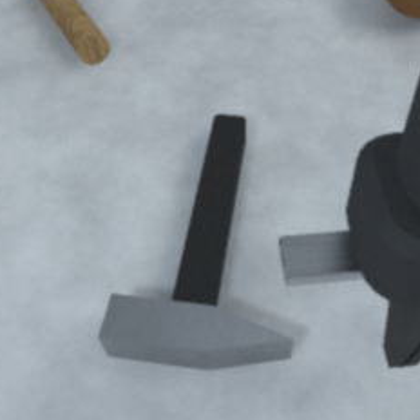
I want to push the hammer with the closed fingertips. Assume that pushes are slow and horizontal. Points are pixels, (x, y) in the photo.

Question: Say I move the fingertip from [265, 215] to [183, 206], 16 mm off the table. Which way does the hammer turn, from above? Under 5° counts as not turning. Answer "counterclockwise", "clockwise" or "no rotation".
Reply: counterclockwise
